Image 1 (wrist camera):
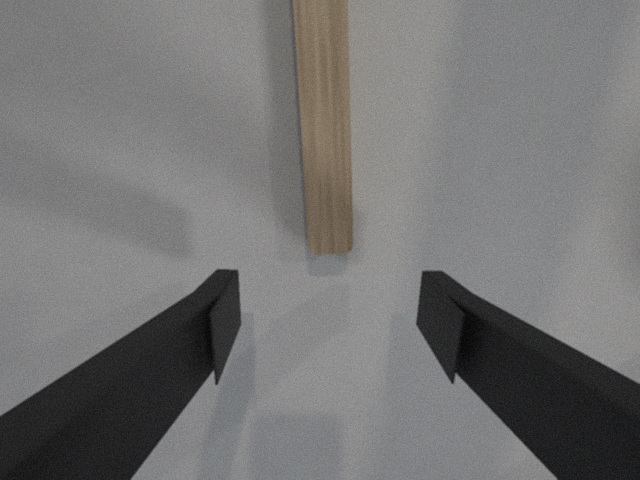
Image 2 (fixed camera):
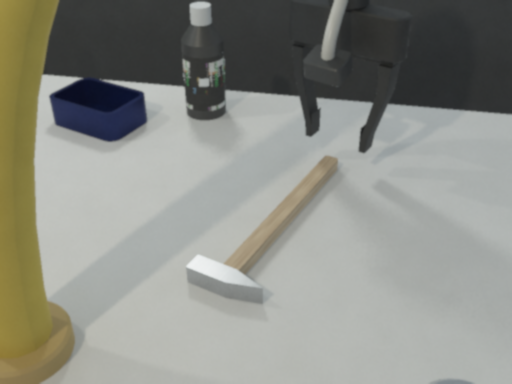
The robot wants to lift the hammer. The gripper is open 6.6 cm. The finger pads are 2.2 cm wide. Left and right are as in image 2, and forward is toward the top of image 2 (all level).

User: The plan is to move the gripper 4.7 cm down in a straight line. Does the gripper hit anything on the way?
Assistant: Yes.
